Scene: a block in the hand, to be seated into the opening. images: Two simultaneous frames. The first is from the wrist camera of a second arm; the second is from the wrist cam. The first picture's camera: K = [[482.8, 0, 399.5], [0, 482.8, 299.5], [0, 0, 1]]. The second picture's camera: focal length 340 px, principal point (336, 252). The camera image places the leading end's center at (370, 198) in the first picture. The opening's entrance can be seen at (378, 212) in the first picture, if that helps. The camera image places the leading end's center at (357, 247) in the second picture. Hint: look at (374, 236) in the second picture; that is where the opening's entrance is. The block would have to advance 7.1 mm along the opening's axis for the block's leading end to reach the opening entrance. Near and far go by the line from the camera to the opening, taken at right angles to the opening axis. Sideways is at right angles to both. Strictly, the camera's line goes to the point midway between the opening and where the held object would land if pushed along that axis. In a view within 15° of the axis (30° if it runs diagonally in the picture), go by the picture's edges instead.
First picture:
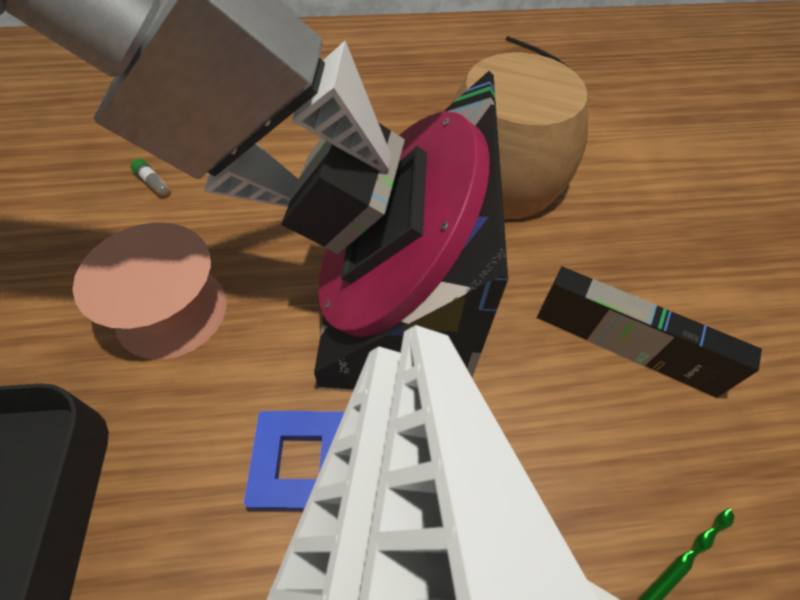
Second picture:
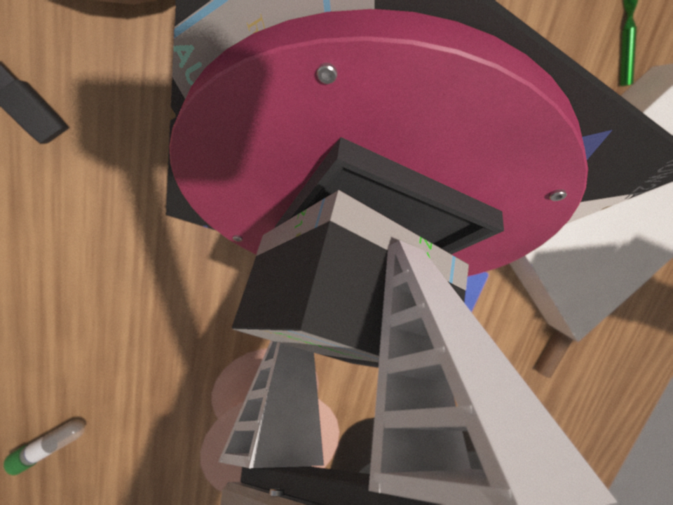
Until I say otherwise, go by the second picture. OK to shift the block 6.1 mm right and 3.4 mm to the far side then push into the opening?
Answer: No. Tilt the block's rear end 6 degrees right and 4 degrees to the near side, pivoting on its leading end. Twist it 8 degrees counterclockwise, as seen from its rear end. Then make that move, and slide it straight in.
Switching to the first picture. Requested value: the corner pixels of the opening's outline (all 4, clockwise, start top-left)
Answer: (356, 202), (412, 153), (407, 225), (345, 270)
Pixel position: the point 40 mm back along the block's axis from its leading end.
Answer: (313, 165)
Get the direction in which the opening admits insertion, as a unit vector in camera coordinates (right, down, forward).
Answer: [0.76, 0.39, 0.52]
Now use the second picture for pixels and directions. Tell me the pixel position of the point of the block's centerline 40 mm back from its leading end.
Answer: (333, 352)
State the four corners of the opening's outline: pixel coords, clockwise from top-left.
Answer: (343, 172), (485, 231), (392, 275), (283, 241)
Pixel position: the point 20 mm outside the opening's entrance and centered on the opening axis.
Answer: (370, 283)
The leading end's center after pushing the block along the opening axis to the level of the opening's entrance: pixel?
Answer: (359, 231)
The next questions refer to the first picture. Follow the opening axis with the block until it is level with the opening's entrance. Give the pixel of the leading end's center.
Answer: (379, 204)
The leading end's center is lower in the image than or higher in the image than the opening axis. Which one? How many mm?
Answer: higher, 4.7 mm
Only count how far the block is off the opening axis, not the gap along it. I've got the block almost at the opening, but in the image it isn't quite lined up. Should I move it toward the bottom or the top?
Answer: bottom
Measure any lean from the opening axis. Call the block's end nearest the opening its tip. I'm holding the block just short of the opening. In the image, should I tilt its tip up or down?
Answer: Down
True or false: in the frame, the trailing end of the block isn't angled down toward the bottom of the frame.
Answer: False
